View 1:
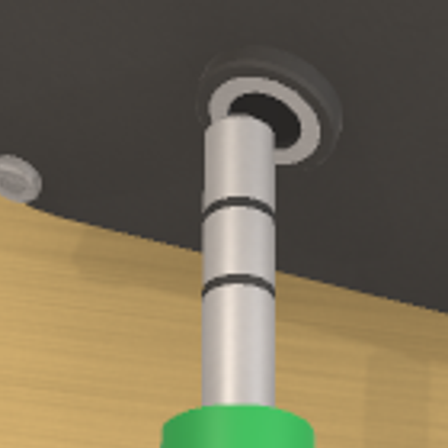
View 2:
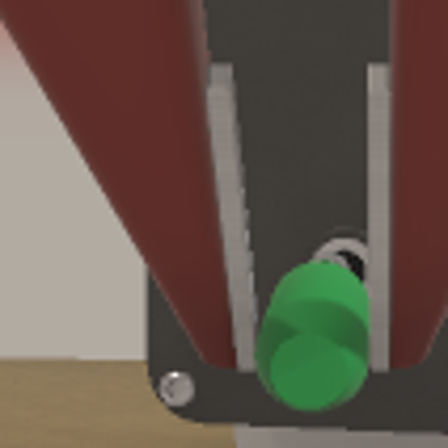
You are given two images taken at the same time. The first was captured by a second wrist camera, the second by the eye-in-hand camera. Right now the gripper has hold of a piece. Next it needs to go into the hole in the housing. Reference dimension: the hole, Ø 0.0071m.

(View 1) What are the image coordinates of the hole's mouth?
[264, 122]

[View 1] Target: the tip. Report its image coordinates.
[239, 128]

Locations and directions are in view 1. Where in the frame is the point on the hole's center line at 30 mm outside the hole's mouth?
[163, 387]

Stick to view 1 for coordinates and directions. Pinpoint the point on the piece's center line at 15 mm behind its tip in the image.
[238, 276]

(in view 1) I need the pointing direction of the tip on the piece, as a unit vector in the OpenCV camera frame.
[0.00, -0.95, 0.30]

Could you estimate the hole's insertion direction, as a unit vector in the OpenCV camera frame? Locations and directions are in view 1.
[0.28, -0.86, 0.42]

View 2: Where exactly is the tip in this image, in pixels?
[328, 271]

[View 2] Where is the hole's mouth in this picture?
[343, 273]

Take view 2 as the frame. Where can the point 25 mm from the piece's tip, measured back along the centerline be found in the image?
[322, 303]

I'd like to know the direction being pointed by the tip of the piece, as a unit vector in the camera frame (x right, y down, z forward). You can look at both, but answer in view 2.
[0.00, -0.26, 0.96]

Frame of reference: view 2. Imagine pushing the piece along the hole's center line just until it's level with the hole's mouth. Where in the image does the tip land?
[331, 271]

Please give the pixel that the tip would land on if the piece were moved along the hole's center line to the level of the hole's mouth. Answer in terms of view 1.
[245, 115]

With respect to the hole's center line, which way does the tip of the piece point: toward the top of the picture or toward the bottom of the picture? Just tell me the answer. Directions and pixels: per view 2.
Up

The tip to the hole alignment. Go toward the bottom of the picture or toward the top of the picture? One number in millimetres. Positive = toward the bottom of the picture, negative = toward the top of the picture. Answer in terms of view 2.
0

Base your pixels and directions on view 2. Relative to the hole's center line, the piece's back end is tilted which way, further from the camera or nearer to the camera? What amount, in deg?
16 degrees nearer

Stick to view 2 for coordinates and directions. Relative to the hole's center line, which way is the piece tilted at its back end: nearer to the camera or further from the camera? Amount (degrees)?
16 degrees nearer

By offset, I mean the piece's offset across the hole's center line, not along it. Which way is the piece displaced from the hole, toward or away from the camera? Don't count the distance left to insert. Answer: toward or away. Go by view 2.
away

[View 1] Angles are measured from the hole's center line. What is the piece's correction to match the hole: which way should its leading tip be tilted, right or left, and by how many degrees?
Right, 18 degrees

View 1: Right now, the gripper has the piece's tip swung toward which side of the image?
Left
